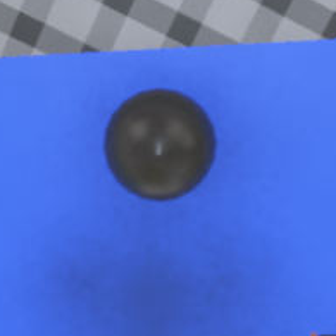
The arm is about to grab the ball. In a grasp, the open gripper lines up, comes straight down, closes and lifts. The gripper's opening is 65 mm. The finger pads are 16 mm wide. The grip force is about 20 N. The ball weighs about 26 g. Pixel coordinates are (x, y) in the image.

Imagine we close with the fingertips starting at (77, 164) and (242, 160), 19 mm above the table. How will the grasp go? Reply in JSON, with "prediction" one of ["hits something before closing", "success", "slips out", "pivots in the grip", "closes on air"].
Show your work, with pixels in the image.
Way in: clear.
The fingers overlap it by 25 mm from their tips.
Width at the pads: 43 mm
Once gripped, the pads press on it about 10° from head-on.
Weight: about 26 g
Center of mass: (160, 144), 8 mm horizontally from the middle of where it's gripped
The pads can hold that.
Answer: {"prediction": "success"}
